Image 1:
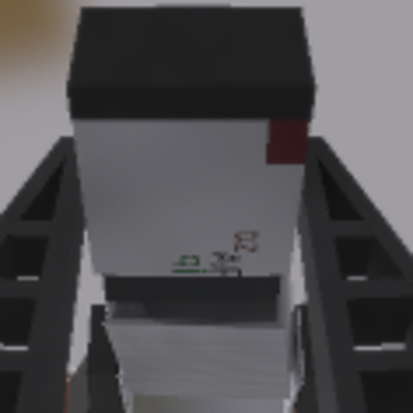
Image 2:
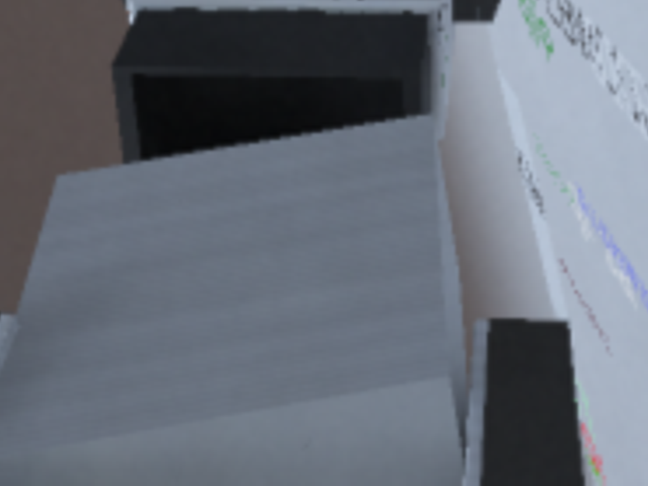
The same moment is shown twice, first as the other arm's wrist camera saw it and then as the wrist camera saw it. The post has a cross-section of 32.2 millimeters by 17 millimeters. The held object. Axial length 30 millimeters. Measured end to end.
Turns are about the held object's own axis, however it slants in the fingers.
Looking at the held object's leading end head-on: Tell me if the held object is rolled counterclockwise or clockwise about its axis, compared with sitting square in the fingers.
Clockwise

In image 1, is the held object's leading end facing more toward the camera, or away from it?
Toward
